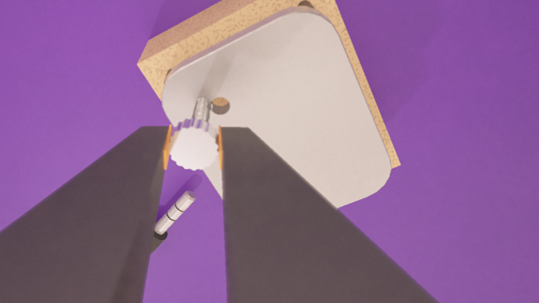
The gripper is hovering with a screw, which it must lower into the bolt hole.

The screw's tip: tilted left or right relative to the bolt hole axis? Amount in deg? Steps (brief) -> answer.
Tip at (203, 105)
20 mm back along its center line: (196, 135)
If it were straight, that would be at (201, 135)
The difference has a component of 4.6 px left
At about 3.37 px/mm, that's 4.6 / 3.37 = 1.4 mm
Its back end leans asin(1.4 / 20) = 4° that way, so its tip points right
Answer: 4° right

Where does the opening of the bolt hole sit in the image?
(220, 106)

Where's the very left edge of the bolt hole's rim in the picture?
(210, 105)

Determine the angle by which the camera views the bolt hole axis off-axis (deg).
27

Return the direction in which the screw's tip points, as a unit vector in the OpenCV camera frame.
[0.10, -0.49, 0.86]

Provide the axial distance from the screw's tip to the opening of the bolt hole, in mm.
1.0

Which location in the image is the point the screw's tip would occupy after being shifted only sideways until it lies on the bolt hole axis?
(220, 107)

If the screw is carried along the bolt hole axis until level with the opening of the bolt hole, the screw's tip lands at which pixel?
(203, 103)

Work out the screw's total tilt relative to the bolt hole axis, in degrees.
4
